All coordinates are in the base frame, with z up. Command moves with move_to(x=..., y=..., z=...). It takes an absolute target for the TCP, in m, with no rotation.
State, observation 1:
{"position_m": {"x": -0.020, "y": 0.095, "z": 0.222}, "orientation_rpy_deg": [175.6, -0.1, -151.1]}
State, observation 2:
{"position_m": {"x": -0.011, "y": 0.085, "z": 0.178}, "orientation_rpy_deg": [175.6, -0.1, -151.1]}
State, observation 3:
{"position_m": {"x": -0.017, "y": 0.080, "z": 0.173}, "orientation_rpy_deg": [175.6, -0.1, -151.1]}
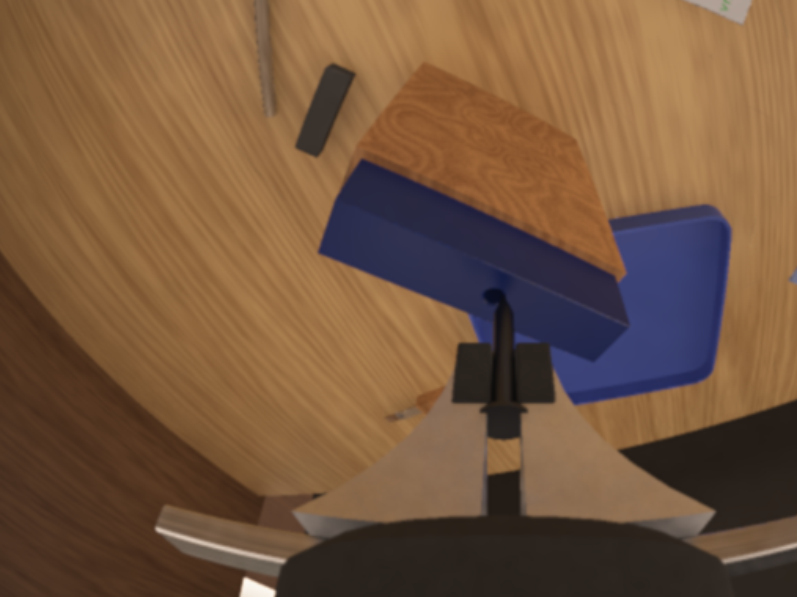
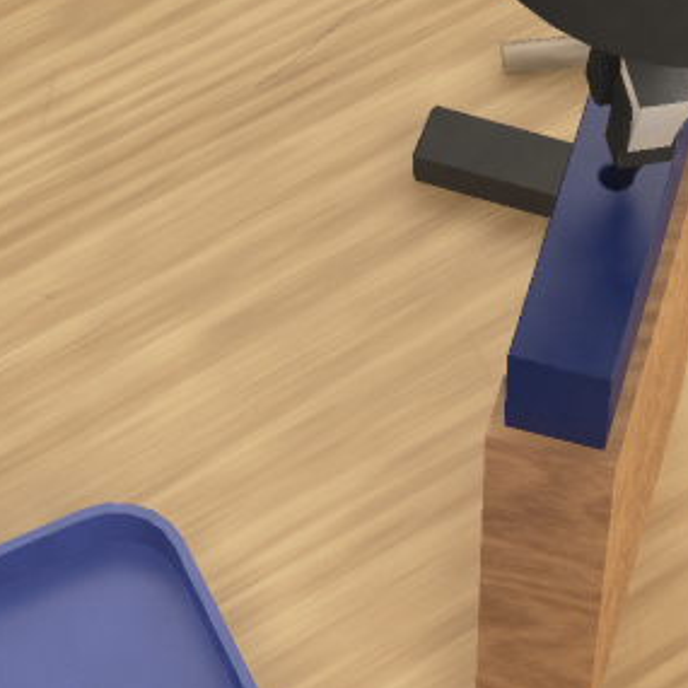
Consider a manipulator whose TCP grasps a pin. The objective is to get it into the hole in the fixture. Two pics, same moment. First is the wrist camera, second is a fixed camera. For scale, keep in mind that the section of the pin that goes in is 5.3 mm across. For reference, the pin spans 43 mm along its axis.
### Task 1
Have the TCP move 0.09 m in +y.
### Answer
move_to(x=-0.017, y=0.170, z=0.173)

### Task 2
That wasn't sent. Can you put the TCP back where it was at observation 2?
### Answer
move_to(x=-0.011, y=0.085, z=0.178)

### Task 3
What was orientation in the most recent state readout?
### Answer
[175.6, -0.1, -151.1]
